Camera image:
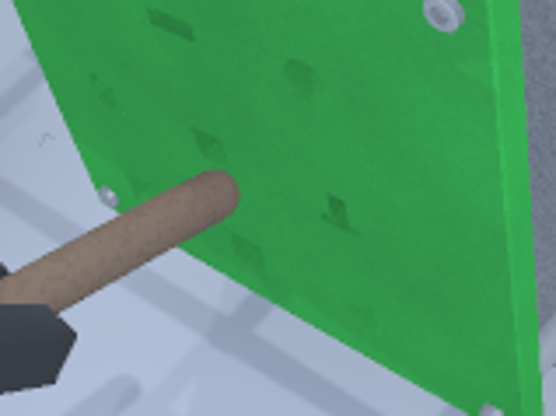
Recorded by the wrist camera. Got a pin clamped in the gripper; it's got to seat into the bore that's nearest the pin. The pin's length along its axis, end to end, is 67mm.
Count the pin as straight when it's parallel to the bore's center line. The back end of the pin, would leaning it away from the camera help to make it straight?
Yes

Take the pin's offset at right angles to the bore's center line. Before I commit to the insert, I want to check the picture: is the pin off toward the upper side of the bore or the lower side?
It's off toward the lower side in the picture.

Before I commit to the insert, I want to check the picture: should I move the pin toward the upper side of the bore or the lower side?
Move it toward the upper side in the picture.

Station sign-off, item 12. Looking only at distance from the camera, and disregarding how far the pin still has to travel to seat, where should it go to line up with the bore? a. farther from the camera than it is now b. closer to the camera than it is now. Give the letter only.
b

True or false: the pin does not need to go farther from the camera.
True

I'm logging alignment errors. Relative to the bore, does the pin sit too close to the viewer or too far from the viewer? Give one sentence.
It sits too far from the viewer.

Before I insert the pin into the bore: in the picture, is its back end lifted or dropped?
Lifted

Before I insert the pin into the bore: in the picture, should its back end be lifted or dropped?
Dropped

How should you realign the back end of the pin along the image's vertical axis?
Tilt it down
